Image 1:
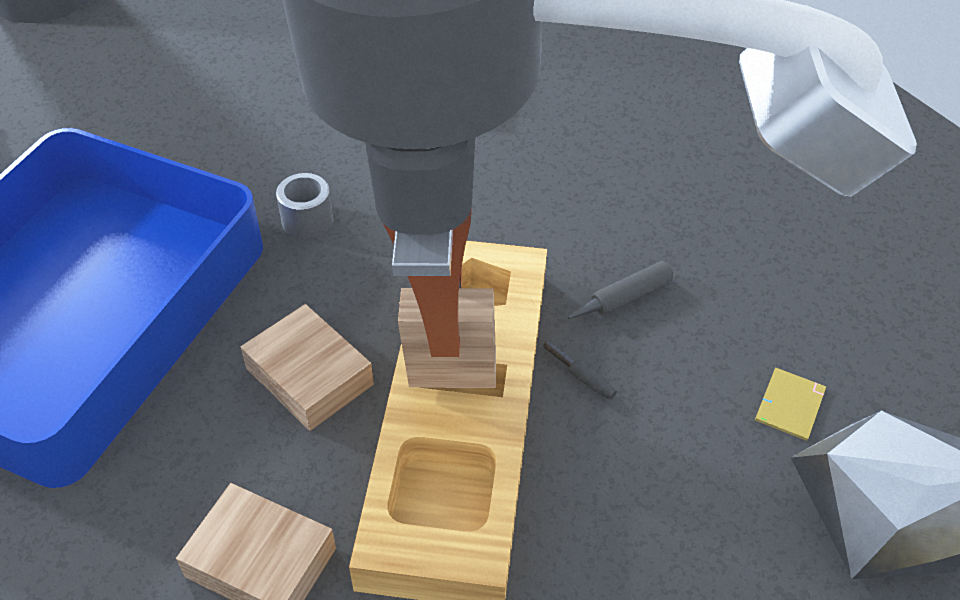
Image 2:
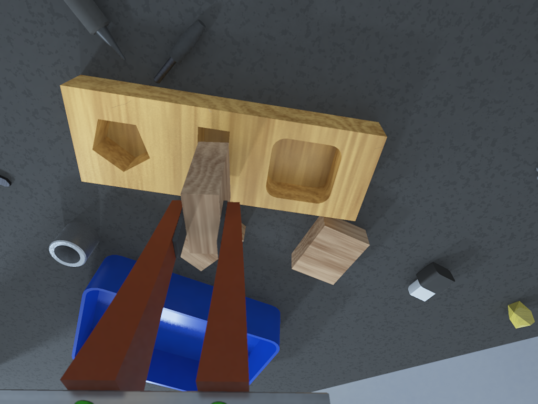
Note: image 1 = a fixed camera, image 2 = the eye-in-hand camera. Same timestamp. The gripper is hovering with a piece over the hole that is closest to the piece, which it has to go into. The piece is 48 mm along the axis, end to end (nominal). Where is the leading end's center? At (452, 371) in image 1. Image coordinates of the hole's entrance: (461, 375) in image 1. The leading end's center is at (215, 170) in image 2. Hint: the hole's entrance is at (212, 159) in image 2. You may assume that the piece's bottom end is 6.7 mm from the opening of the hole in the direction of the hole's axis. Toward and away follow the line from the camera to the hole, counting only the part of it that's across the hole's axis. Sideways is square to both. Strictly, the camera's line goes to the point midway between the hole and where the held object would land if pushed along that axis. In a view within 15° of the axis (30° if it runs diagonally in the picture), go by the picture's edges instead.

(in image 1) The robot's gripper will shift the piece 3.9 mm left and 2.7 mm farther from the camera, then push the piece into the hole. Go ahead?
No. That move goes the wrong way. Tilt the piece's back end 2.8° right and 3.2° farther from the camera, pivoting on its leading end. Turn it 5.7° clockwise, as seen from its back end. Shift the piece 3.9 mm right and 2.7 mm farther from the camera. Then slide it straight in.

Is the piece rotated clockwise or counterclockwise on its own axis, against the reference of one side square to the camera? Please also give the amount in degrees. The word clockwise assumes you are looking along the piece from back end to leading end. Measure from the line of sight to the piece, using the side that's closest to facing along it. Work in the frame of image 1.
7.7° clockwise

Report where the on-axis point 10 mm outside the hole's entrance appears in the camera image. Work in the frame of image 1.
(461, 362)

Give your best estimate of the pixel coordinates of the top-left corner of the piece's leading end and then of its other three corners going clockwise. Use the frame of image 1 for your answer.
(411, 355), (496, 356), (495, 388), (408, 387)

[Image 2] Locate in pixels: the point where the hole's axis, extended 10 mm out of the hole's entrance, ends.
(209, 167)

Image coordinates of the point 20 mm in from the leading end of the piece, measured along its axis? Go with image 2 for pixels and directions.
(211, 191)

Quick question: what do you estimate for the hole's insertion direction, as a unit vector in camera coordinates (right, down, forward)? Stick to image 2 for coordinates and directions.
[0.05, -0.58, 0.81]

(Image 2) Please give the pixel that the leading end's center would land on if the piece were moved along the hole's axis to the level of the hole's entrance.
(217, 165)

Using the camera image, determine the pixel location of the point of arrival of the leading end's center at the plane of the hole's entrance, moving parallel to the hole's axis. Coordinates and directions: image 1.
(453, 380)
